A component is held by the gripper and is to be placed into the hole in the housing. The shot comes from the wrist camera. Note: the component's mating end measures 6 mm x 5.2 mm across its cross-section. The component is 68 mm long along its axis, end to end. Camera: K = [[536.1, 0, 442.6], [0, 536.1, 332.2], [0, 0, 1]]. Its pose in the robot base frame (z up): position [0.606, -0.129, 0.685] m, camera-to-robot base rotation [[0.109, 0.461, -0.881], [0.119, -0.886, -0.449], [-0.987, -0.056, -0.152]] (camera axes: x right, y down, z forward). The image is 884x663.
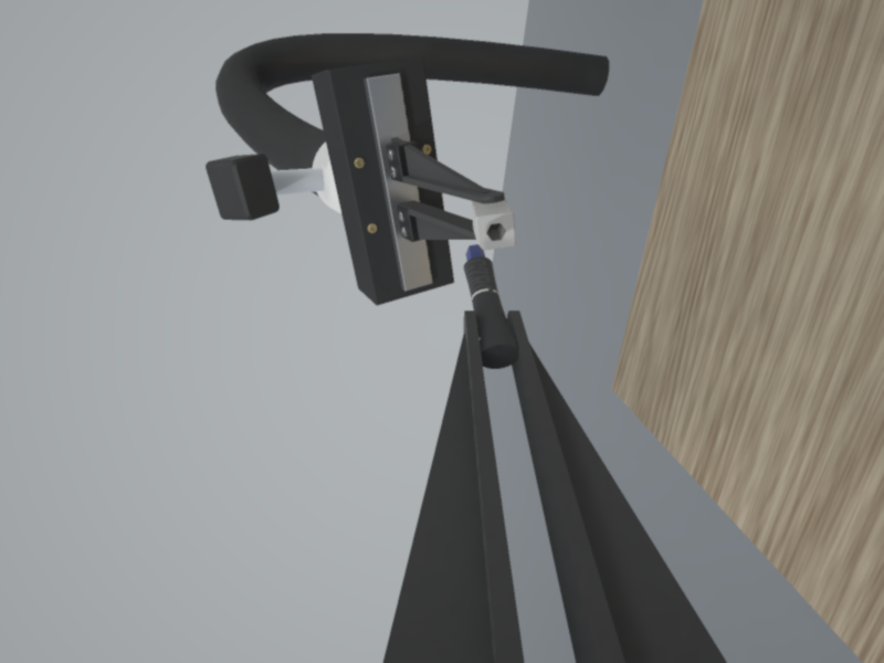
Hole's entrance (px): (496, 232)
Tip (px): (474, 252)
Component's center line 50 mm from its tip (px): (490, 319)
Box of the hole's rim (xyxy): [486, 223, 505, 241]
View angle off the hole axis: 18°
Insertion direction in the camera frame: [-0.02, -0.45, 0.89]
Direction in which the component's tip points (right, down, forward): [-0.02, -0.45, 0.89]
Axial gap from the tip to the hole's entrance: 13 mm
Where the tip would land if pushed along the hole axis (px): (471, 239)
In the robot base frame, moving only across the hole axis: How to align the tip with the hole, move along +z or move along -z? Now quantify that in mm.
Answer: -z, 8 mm
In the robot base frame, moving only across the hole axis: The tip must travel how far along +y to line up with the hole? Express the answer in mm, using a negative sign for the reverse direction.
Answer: 4
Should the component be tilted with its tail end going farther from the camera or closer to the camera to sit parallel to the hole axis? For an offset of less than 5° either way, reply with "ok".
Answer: ok
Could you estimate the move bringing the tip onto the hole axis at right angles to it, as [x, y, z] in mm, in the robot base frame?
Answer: [0.7, 3.6, -8.0]
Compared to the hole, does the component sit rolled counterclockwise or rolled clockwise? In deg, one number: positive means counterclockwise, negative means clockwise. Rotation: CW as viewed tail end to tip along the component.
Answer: 4
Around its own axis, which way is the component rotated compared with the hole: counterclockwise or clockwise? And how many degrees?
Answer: Counterclockwise, 4°
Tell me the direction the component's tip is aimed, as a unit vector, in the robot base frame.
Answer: [-1.00, 0.00, -0.09]
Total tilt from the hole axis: 0°
